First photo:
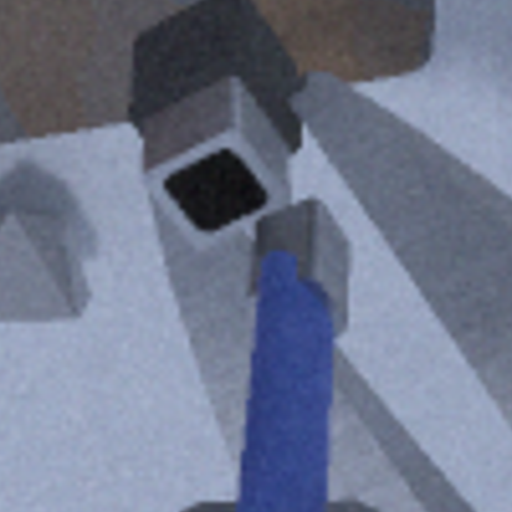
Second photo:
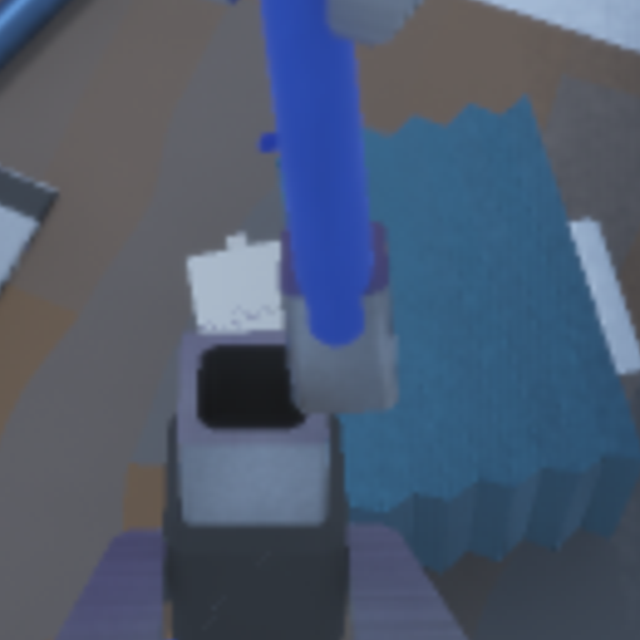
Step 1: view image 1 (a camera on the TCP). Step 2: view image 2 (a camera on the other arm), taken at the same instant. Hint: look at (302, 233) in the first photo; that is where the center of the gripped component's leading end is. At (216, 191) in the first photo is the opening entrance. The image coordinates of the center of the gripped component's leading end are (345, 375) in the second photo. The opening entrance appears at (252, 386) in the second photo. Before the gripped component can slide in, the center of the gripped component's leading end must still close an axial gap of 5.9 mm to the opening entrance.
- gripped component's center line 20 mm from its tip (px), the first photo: (290, 395)

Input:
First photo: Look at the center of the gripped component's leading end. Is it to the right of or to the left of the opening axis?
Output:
right
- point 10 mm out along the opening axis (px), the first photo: (217, 262)
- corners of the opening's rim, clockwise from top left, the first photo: (157, 180), (231, 143), (275, 202), (202, 237)

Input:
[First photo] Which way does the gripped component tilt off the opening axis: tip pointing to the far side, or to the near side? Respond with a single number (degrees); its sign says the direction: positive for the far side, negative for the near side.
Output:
-1
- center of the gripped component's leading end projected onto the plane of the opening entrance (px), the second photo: (344, 431)

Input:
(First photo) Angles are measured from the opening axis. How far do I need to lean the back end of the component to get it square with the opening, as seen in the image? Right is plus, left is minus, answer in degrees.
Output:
6°

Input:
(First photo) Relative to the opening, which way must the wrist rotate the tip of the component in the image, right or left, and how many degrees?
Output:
Left, 6 degrees
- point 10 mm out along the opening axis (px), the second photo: (250, 288)
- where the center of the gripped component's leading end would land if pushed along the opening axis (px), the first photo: (299, 192)
